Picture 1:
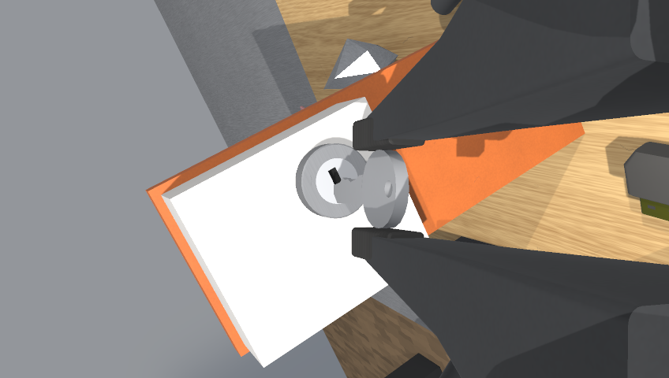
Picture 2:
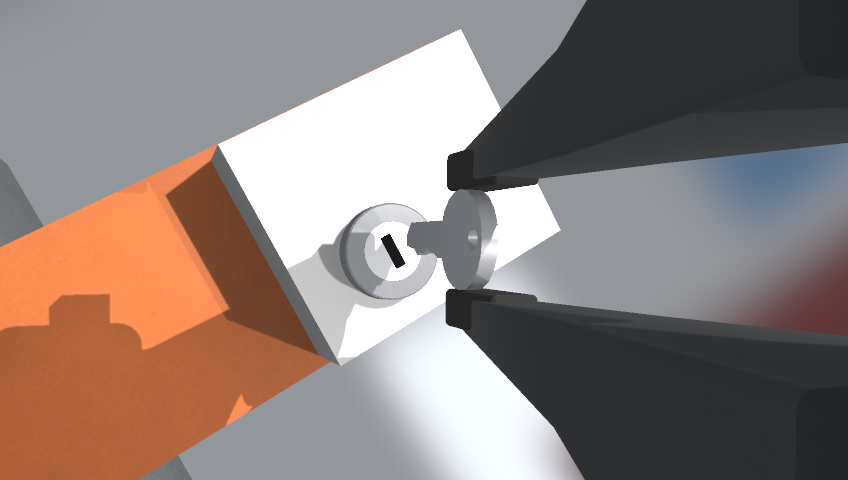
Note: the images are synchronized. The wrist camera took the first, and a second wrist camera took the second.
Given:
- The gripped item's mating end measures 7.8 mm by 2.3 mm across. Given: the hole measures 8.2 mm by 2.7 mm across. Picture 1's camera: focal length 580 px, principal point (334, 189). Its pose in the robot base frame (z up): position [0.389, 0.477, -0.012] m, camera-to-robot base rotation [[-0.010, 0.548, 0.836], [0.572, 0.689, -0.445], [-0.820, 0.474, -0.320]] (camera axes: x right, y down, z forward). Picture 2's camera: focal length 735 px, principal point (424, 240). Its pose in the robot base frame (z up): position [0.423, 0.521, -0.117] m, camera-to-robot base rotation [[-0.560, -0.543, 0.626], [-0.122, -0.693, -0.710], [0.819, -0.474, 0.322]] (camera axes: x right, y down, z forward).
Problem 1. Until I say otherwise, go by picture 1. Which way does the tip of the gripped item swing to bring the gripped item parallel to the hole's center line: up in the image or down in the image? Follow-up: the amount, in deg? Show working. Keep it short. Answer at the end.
Tip at (337, 189)
30 mm back along its center line: (382, 189)
If it were straight, that would be at (385, 194)
The difference has a component of 5.1 px up in the image
At about 4.11 px/mm, that's 5.1 / 4.11 = 1.2 mm
Its back end leans asin(1.2 / 30) = 2° that way, so its tip points down in the image
Final answer: 2° up
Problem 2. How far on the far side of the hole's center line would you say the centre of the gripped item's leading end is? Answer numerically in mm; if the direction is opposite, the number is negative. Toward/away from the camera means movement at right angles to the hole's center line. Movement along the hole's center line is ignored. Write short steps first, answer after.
Picture 1: tip at (337, 189), hole at (337, 181)
Picture 2: tip at (411, 240), hole at (393, 251)
Let g be the gap along the axis, d the offset away from picture 1's camera, and s the offset downward in picture 1
s ≈ 2.5 mm
In picture 1 it looks 0.1 mm out along the axis: 0.39 g + 0.92 d - 0.02 s = 0.1
In picture 2 it looks 4.4 mm out along the axis: 0.3 g - 0.94 d + 0.16 s = 4.4
Solving: g = 5.9 mm, d = -2.4 mm
Final answer: -2.4
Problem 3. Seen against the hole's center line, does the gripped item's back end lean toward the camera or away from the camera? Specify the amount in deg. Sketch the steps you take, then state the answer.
If it were straight, the gripped item would be seen about 23° from end-on
It's seen about 22° from end-on
Its back end leans 23 - 22 = 1° toward the camera, so its tip points away from the camera
Final answer: 1° toward
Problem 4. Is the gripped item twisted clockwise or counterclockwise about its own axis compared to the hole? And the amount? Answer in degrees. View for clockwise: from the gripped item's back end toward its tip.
29° clockwise
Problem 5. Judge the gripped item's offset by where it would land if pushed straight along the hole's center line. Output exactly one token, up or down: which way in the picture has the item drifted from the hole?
down
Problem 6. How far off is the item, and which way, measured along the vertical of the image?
2.5 mm toward the bottom
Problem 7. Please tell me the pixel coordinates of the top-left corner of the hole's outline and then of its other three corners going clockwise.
(327, 171), (335, 166), (346, 190), (339, 195)
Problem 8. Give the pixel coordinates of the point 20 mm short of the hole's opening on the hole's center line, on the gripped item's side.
(366, 183)
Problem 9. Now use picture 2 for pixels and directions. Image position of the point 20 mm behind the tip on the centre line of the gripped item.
(445, 239)
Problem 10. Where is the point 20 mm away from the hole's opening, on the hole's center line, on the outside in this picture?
(422, 248)
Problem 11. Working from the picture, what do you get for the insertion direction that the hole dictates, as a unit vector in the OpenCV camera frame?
[-0.34, 0.05, 0.94]
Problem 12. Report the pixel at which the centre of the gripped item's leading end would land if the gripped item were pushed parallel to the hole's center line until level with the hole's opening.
(403, 241)
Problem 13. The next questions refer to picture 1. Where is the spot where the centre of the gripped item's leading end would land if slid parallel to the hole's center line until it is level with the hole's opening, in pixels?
(329, 188)
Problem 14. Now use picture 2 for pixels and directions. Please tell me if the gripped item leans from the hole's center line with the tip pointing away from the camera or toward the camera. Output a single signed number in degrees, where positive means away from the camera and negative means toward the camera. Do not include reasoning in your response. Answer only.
-1
